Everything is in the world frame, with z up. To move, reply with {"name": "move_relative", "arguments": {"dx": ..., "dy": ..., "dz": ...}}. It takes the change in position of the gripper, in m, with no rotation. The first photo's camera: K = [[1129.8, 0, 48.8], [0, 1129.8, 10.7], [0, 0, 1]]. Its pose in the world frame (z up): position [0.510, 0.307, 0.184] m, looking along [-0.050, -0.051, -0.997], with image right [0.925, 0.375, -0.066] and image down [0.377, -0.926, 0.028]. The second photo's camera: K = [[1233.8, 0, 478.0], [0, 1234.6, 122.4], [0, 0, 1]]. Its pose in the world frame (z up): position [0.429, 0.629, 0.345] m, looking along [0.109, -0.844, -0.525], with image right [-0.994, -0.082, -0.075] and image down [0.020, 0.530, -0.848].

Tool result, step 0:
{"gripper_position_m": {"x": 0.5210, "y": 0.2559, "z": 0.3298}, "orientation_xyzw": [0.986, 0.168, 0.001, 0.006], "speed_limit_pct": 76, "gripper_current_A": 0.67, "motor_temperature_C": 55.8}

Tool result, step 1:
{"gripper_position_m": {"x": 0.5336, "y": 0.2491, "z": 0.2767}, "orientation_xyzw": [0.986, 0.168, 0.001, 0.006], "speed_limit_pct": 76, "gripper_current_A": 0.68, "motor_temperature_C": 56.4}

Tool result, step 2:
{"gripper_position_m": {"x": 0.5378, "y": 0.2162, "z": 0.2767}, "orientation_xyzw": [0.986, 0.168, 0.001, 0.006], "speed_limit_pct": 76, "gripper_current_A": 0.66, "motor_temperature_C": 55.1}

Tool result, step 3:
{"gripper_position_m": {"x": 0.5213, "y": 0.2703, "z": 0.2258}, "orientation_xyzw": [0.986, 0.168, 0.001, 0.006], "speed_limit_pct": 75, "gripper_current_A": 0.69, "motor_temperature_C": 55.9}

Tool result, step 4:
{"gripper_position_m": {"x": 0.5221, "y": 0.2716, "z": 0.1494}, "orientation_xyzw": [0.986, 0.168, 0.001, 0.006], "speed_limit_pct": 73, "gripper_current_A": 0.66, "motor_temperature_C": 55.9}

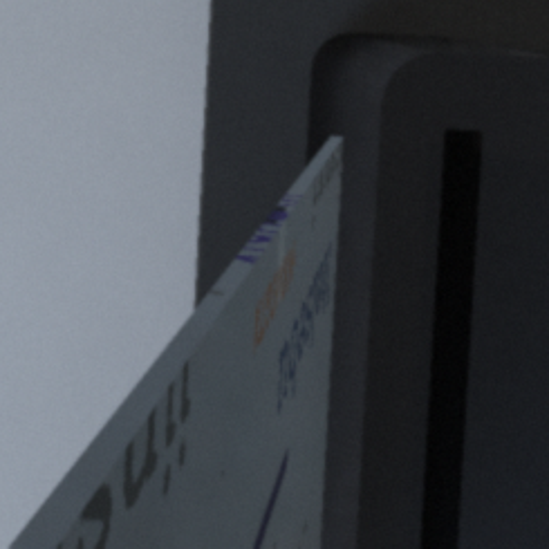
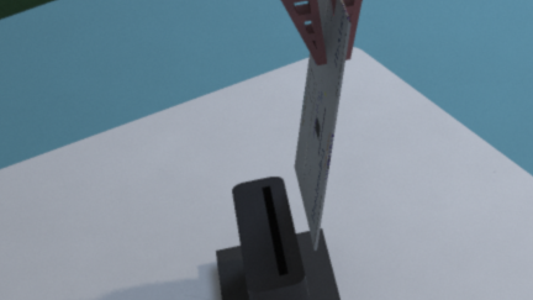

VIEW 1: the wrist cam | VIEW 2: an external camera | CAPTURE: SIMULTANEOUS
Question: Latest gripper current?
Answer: 0.66 A
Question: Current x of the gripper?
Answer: 0.5221 m
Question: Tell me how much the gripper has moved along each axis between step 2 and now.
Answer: {"x": -0.0157, "y": 0.0554, "z": -0.1273}
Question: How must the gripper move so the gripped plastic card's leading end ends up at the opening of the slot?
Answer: {"name": "move_relative", "arguments": {"dx": 0.0117, "dy": 0.0031, "dz": -0.0072}}
